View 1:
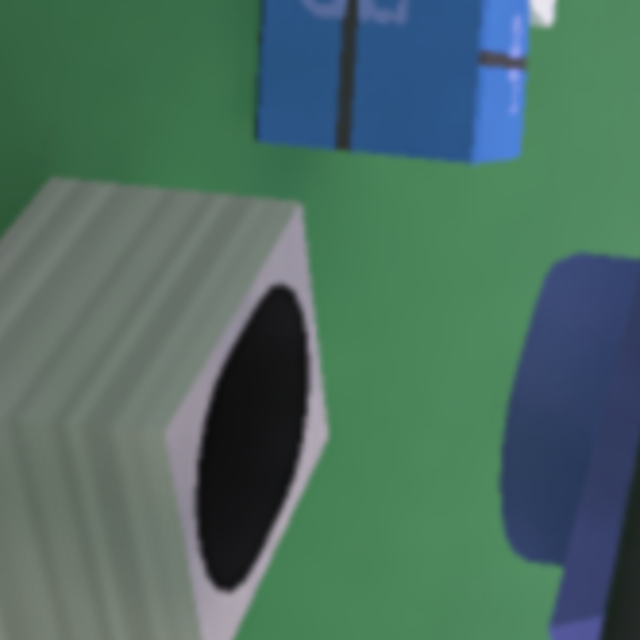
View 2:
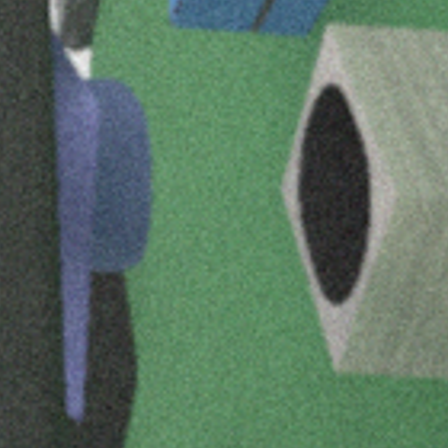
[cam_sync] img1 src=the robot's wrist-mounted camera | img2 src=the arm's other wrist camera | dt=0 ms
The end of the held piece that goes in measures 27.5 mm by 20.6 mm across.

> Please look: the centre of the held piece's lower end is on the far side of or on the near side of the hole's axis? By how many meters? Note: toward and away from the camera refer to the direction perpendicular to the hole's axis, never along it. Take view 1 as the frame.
Far side, 0.002 m

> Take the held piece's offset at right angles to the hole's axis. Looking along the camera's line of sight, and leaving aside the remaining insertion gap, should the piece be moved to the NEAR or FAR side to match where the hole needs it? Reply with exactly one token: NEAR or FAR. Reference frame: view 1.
NEAR

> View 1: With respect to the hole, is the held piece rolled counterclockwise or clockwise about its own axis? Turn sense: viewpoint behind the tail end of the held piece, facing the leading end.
Counterclockwise

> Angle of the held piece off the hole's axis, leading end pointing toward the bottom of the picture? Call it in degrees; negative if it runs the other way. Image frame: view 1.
-1

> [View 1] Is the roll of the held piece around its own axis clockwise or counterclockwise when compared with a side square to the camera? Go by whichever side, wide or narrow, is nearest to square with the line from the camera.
Clockwise

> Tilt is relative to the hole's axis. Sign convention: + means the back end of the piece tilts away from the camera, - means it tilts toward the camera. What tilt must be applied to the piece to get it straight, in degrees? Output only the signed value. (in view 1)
+4

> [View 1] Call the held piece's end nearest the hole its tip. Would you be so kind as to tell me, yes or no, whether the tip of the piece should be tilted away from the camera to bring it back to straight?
No

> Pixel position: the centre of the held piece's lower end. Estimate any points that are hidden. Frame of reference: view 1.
(542, 404)

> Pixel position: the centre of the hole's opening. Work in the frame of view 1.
(257, 435)

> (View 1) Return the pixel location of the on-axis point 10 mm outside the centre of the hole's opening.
(376, 446)

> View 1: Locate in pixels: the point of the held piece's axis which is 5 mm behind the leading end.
(600, 411)

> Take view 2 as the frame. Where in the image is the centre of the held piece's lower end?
(129, 171)

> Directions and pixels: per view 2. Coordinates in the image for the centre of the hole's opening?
(331, 191)

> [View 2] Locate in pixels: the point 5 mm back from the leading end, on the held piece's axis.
(87, 172)

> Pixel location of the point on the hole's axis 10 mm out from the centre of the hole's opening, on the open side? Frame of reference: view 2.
(247, 186)

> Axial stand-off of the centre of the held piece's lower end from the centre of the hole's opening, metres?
0.023 m

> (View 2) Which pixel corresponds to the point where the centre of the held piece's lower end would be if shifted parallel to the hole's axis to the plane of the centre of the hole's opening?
(318, 183)

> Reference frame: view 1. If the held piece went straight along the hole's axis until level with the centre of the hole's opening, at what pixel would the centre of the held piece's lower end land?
(271, 377)

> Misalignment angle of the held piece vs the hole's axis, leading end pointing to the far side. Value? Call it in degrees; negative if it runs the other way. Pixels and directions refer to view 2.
2

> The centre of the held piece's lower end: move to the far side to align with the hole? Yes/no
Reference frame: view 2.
No

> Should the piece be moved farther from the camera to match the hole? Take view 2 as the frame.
No
